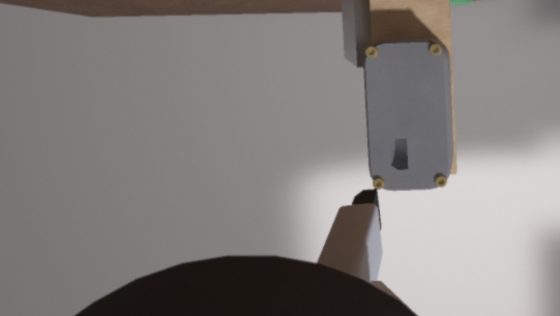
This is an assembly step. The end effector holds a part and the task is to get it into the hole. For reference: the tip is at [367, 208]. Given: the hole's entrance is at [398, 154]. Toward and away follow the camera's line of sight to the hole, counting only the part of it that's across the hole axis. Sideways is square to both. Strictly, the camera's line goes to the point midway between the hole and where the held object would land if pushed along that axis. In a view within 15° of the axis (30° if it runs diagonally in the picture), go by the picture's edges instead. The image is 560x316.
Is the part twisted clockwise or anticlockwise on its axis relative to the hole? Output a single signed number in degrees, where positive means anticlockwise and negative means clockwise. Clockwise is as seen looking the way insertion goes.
1
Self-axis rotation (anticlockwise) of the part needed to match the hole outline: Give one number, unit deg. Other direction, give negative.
-1
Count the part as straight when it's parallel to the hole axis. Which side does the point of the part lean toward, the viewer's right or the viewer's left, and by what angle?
The viewer's left, 9°
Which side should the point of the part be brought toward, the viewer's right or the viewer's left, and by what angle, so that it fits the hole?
The viewer's right, 9°
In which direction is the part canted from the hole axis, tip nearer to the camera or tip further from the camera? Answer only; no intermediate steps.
nearer
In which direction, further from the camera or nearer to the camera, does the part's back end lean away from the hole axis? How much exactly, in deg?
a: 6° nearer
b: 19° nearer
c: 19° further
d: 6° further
d
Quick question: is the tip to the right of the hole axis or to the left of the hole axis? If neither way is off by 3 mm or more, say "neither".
neither
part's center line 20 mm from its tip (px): [356, 246]
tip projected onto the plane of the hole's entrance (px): [401, 152]
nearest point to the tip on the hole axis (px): [364, 211]
